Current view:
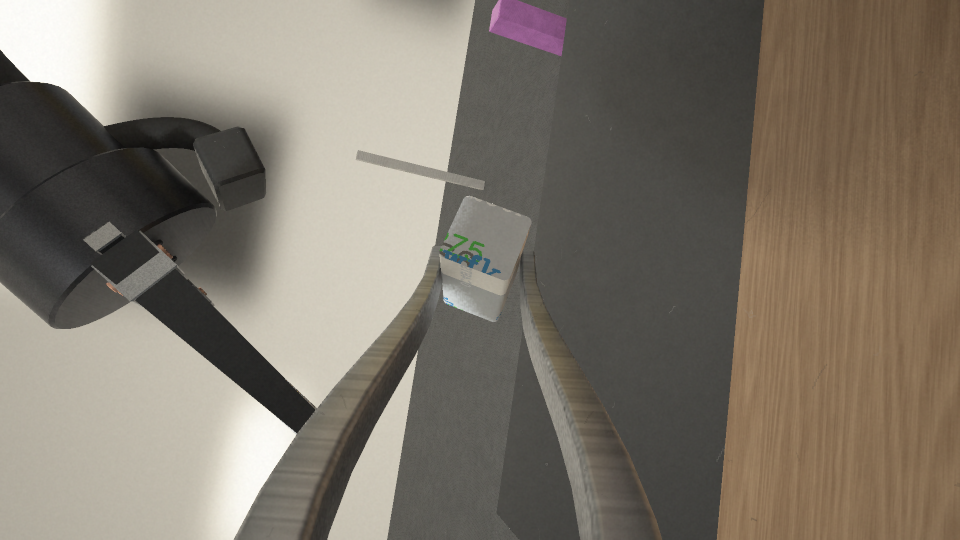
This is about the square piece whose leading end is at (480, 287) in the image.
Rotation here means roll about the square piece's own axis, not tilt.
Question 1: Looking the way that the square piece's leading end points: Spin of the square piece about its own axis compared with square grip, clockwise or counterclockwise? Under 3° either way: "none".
clockwise
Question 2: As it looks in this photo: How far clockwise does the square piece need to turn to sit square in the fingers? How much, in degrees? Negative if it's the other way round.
-17.8
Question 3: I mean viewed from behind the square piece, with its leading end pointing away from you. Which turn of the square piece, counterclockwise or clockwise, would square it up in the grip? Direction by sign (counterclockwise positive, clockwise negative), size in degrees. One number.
17.8
